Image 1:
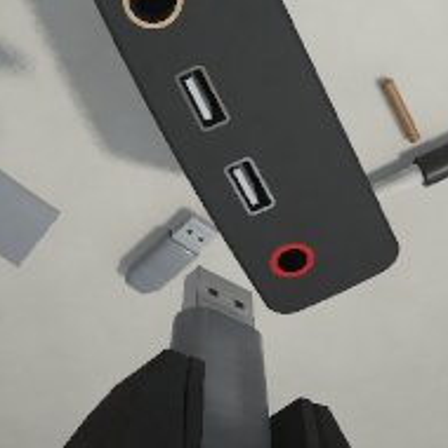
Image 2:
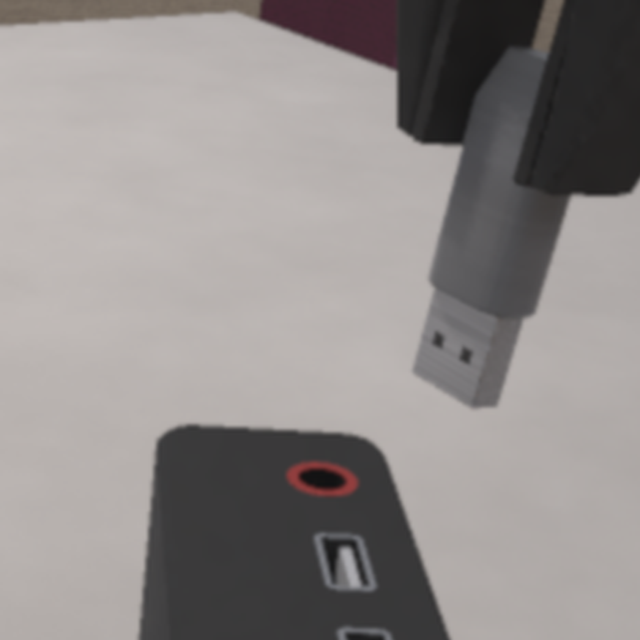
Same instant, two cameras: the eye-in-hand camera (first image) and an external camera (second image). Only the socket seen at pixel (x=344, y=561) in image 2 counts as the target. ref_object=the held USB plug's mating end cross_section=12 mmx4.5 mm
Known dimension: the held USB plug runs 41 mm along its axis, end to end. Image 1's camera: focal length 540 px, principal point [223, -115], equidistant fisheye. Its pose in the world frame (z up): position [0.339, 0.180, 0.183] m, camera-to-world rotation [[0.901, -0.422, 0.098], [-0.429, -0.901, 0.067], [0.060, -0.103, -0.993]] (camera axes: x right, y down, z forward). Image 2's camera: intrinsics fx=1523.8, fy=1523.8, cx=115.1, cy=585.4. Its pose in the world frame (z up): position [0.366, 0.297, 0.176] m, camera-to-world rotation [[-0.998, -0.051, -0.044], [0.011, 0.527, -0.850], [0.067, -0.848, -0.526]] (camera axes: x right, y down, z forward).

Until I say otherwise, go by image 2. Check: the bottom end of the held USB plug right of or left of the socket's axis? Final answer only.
Right
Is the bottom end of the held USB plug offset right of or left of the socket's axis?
Right
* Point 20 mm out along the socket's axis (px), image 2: [368, 422]
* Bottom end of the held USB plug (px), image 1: [218, 285]
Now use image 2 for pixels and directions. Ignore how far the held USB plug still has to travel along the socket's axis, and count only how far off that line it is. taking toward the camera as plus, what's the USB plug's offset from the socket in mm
-8.4 mm
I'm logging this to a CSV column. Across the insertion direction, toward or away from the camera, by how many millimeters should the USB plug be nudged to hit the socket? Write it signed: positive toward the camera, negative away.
8.4
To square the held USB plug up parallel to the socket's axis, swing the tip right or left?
Right
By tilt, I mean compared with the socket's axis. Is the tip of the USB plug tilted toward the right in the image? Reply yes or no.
no
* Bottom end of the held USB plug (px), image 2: [453, 390]
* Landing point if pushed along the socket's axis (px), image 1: [213, 227]
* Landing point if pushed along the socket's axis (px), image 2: [422, 543]
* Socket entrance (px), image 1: [250, 186]
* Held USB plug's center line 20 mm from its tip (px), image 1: [217, 364]
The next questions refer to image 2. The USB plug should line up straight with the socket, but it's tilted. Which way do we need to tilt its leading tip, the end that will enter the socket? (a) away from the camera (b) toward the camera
a
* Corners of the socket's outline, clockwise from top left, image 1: [226, 169], [248, 159], [272, 203], [251, 213]
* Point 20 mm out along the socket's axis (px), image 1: [261, 233]
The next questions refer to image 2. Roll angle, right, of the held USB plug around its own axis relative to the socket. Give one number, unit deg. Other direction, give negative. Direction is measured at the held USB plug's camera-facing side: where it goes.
+28
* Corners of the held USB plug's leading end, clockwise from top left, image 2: [410, 372], [436, 371], [498, 407], [471, 409]
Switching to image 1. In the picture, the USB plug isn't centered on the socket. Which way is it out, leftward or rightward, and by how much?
Leftward, 9.1 mm
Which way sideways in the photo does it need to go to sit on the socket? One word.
right
